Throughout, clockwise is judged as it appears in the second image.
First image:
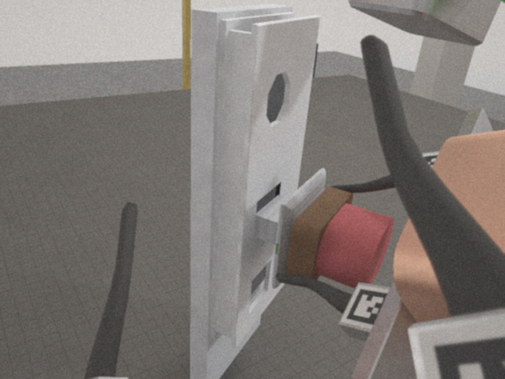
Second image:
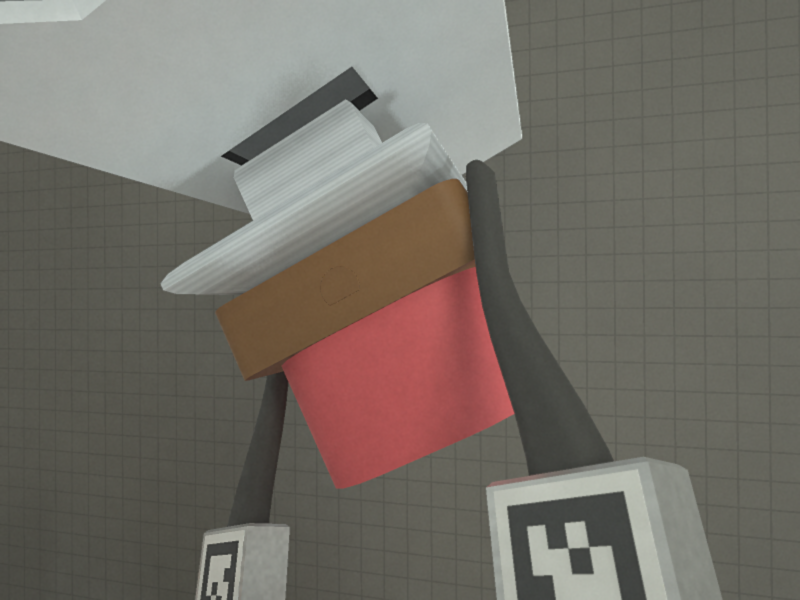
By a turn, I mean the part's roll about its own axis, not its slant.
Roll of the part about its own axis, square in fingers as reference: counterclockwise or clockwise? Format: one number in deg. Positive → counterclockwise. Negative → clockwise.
-27

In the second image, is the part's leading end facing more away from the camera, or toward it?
away
